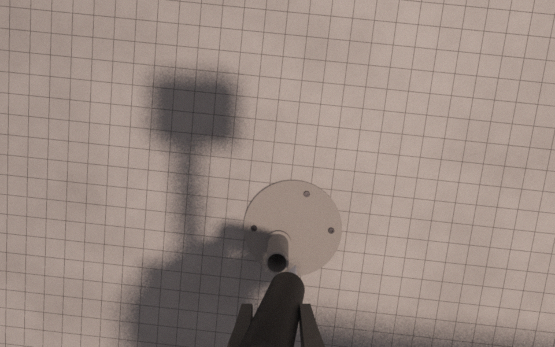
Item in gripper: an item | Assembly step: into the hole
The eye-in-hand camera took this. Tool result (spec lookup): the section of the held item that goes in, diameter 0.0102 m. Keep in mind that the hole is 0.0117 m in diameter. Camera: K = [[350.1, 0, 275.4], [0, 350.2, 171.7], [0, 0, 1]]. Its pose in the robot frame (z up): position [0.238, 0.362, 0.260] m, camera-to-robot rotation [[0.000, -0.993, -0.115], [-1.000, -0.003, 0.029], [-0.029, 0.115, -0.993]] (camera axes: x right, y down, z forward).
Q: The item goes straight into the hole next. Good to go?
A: No. Swing the item's rear end 7 degrees right and 5 degrees to the far side, pivoting on its leading end. Move the item 10.6 mm left and 1.2 mm to the near side. Then push it straight in.

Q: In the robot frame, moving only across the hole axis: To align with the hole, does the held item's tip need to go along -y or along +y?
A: +y

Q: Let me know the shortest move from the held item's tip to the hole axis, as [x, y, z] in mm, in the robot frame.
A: [1.2, 10.6, 0.0]

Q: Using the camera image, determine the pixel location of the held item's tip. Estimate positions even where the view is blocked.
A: (294, 267)

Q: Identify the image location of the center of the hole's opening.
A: (276, 263)

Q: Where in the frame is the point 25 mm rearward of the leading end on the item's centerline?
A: (289, 281)

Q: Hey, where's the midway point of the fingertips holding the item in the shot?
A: (275, 311)

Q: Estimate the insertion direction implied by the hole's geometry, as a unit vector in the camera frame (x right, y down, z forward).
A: [0.03, -0.12, 0.99]

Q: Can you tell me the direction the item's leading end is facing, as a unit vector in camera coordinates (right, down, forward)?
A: [0.15, -0.03, 0.99]

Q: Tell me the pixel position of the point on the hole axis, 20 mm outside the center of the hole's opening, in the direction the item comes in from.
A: (275, 276)

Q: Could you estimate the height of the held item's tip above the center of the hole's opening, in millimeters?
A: 3.0

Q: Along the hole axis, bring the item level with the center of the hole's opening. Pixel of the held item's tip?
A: (294, 265)

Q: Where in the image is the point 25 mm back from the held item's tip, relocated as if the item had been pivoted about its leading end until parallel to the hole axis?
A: (295, 285)

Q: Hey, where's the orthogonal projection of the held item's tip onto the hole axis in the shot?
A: (276, 264)

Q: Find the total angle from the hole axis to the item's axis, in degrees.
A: 9
